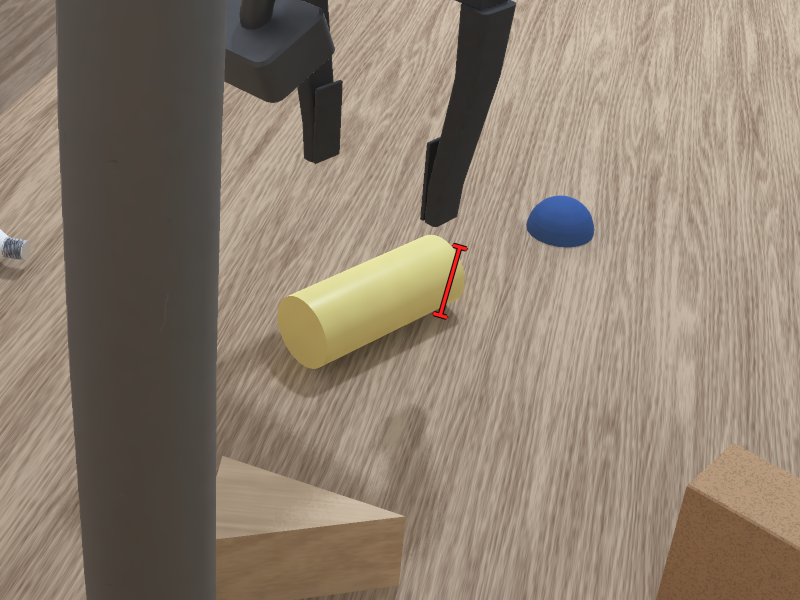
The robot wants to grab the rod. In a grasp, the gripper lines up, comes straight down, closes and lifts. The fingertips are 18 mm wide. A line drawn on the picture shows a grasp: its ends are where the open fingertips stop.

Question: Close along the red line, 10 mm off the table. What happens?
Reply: A finger hits the rod on the way in.
